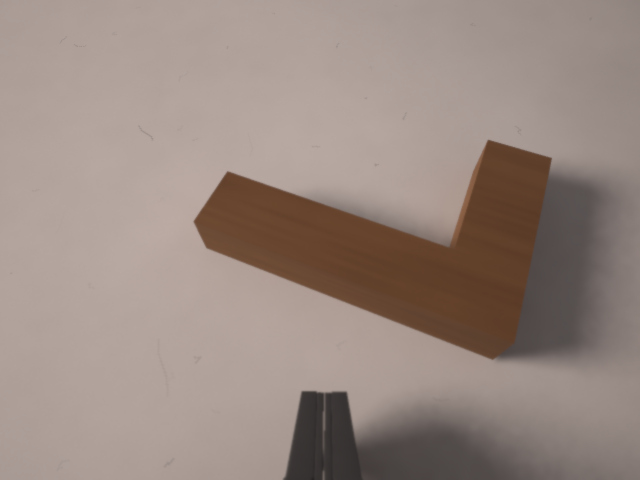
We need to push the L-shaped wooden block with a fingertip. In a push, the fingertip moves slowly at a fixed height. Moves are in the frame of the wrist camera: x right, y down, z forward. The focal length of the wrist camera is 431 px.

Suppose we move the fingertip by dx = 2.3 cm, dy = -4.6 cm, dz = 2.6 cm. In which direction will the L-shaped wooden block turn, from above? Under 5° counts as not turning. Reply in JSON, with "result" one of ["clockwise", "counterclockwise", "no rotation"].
{"result": "no rotation"}
